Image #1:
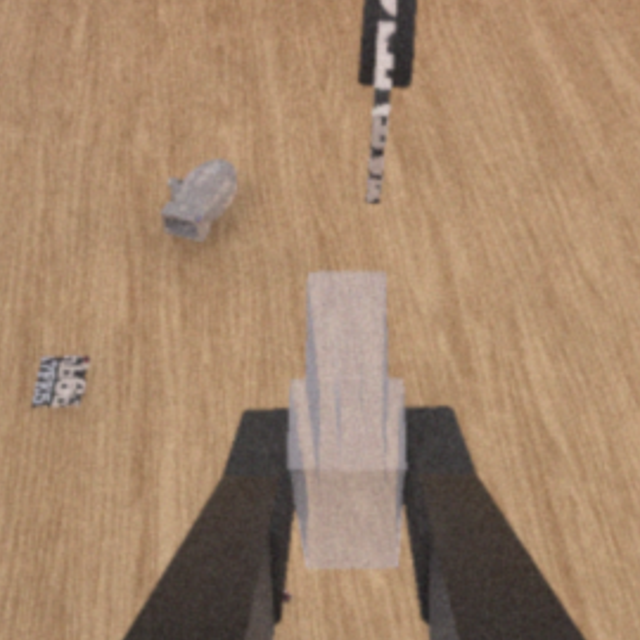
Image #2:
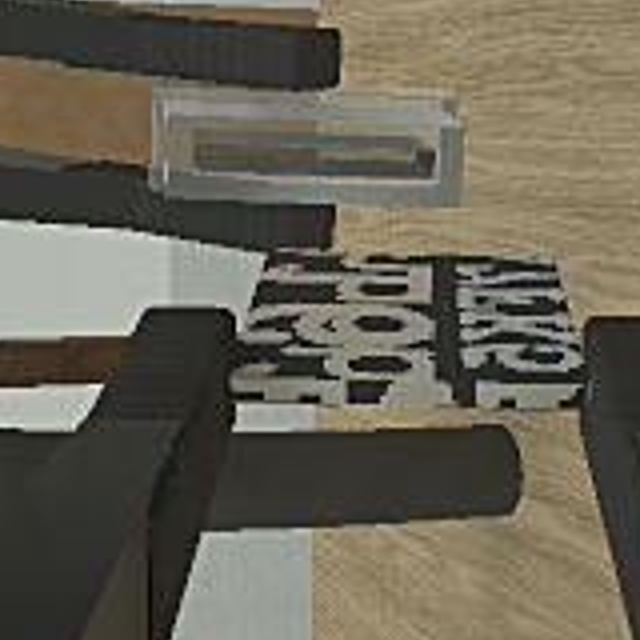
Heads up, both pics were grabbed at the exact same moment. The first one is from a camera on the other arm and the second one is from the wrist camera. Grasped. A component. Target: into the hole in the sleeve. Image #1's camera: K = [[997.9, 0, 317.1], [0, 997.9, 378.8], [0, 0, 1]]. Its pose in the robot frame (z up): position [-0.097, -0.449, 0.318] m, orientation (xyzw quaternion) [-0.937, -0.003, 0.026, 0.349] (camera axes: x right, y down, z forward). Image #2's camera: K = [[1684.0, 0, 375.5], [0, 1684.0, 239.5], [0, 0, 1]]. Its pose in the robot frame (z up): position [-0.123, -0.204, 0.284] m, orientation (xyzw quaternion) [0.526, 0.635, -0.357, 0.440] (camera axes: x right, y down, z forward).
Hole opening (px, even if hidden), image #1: [349, 339]
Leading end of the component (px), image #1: [376, 163]
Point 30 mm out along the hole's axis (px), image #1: [348, 148]
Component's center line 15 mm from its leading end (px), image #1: [382, 74]
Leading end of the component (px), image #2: [410, 264]
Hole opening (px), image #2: [316, 162]
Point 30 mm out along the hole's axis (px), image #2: [347, 213]
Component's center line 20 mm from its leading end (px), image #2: [408, 337]
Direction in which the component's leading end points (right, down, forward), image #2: [0.03, -0.25, 0.97]
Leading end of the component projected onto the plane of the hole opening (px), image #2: [366, 201]
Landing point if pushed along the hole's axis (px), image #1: [380, 359]

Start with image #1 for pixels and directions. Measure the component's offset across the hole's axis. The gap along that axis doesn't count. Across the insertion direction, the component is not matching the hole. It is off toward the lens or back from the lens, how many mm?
Back from the lens, 5.4 mm.

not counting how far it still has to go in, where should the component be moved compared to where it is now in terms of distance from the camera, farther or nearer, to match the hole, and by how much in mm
nearer, 5.4 mm

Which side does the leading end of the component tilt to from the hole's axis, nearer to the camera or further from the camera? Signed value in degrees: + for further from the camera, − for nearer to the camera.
8

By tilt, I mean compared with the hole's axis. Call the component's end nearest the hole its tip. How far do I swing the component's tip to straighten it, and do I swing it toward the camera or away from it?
8°, toward the camera

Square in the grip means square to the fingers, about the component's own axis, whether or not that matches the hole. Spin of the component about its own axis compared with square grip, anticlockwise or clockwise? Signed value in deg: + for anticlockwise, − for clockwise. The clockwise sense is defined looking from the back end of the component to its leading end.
0

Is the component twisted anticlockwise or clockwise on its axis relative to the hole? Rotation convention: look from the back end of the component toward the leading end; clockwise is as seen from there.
Anticlockwise

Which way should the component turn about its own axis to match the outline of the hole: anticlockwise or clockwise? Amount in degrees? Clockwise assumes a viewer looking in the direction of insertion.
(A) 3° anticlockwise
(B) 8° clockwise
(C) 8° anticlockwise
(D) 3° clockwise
D

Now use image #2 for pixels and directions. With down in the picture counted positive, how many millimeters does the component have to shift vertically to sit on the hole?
-4.2 mm

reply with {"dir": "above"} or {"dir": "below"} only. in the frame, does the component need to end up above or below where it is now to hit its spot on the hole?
{"dir": "above"}
